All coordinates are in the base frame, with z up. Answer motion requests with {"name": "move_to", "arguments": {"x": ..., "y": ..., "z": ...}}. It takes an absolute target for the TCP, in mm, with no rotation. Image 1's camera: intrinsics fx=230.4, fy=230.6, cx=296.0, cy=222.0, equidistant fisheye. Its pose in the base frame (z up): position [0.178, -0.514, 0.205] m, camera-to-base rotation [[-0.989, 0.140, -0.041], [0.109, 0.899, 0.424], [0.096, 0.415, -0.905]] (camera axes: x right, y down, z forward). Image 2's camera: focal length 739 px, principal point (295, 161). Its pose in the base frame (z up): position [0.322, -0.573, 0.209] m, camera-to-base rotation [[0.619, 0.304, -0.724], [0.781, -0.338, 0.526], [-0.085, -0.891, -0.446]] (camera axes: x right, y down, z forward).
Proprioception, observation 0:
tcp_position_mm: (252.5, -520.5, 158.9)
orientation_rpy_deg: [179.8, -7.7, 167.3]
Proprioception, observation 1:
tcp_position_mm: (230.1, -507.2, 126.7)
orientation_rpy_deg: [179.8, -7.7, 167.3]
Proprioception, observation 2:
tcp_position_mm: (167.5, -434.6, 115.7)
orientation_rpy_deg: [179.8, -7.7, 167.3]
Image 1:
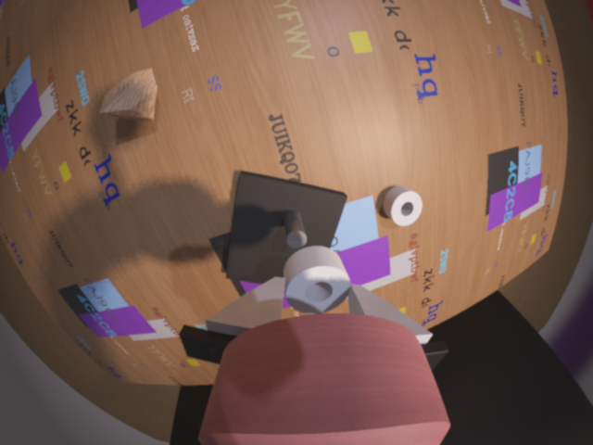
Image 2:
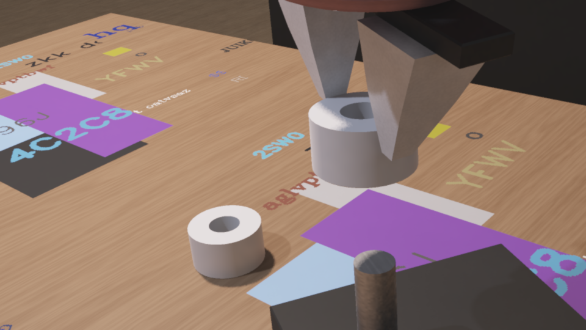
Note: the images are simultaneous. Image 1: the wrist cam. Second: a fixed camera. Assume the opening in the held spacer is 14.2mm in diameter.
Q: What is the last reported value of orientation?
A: [179.8, -7.7, 167.3]

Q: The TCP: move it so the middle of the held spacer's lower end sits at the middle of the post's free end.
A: {"name": "move_to", "arguments": {"x": 173.3, "y": -437.7, "z": 83.2}}

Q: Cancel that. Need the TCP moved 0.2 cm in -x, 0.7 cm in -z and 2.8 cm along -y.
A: {"name": "move_to", "arguments": {"x": 165.5, "y": -462.6, "z": 108.7}}

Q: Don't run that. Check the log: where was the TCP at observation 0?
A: (252.5, -520.5, 158.9)
